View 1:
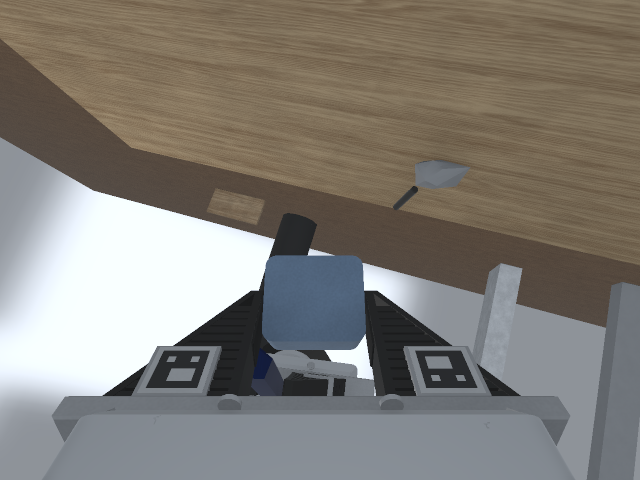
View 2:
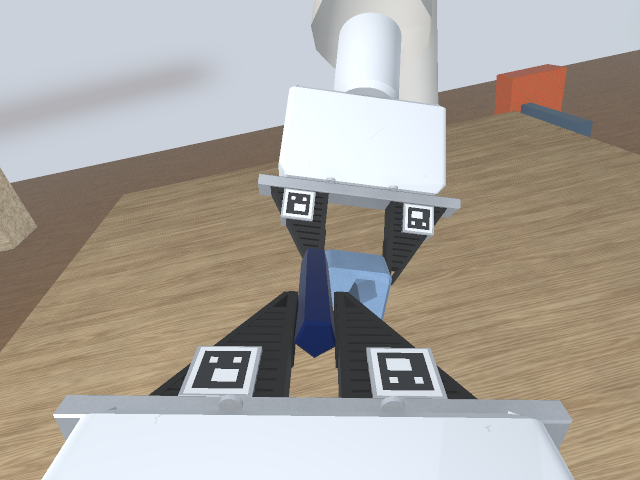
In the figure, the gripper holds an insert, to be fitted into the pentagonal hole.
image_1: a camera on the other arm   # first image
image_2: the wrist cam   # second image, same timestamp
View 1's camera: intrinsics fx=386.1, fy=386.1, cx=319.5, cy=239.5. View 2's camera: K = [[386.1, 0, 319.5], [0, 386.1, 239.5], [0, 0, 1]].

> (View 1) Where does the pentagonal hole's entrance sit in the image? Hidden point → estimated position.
(324, 323)
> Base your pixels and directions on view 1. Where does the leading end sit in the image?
(254, 363)
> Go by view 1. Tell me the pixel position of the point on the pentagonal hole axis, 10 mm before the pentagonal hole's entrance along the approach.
(323, 328)
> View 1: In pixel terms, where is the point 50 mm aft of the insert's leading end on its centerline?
(270, 384)
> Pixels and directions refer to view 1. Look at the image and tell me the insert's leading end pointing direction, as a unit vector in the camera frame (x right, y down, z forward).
[0.00, -0.49, -0.87]
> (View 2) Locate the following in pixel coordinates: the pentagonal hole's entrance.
(363, 290)
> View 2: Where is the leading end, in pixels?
(315, 259)
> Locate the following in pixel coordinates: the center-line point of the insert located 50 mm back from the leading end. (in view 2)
(315, 306)
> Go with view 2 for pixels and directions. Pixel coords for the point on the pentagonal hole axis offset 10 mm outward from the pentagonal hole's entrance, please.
(365, 301)
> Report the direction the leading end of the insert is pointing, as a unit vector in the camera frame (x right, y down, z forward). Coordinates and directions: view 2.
[-0.02, -0.28, 0.96]
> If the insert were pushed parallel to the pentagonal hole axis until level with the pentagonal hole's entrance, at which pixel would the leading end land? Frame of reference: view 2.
(315, 258)
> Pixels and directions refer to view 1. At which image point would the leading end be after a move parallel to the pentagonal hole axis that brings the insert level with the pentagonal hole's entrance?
(254, 362)
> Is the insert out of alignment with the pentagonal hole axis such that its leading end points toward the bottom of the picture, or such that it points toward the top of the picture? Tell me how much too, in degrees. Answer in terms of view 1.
Up, 6°
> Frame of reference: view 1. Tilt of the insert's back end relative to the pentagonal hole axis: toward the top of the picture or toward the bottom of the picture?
Down
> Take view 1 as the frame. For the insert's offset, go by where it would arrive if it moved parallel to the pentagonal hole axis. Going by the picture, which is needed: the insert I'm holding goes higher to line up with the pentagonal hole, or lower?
higher
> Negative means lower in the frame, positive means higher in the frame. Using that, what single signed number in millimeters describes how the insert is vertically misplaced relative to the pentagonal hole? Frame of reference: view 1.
-14.2 mm
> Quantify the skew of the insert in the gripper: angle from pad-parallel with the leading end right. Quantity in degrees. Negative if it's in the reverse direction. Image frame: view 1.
-1
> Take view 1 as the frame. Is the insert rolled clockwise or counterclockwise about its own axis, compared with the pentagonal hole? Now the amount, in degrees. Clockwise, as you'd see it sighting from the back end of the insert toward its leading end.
Counterclockwise, 2°
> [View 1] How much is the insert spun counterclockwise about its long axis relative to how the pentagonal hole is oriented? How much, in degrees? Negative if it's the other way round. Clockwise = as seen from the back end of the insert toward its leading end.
2
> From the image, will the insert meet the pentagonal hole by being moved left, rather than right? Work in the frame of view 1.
No
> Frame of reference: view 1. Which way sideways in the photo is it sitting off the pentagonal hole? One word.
left
